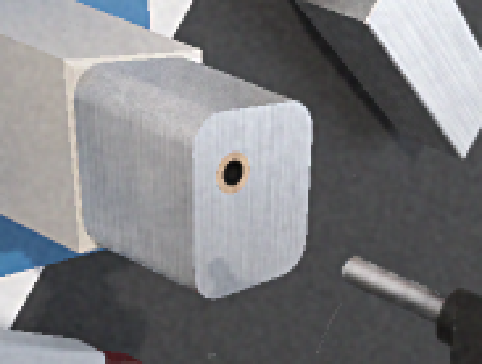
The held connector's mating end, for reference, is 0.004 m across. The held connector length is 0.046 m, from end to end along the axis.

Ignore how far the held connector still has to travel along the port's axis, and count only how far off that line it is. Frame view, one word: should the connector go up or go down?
up
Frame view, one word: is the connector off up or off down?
down
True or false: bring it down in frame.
False
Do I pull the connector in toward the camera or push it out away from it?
Push it out away from the camera, 15.0 mm.
